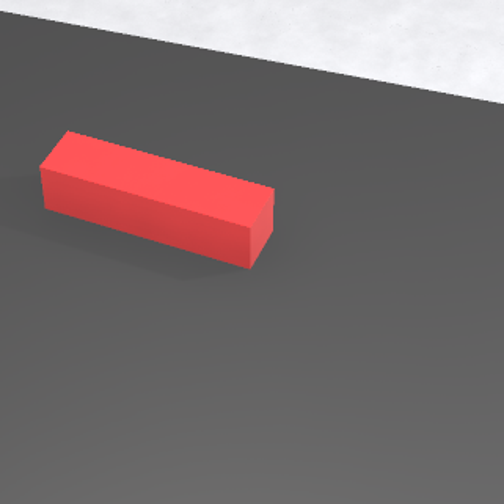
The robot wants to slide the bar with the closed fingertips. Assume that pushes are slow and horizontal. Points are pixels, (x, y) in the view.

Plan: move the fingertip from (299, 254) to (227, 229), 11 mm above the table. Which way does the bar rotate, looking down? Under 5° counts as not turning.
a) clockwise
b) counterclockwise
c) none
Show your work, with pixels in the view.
In the view, it goes mostly left.
The center of mass is at (157, 198). Projected to the push's height, it's at (157, 204).
The push's line passes through the center of mass.
Pushing left, through the center of mass, slides it with almost no turn.
Answer: c
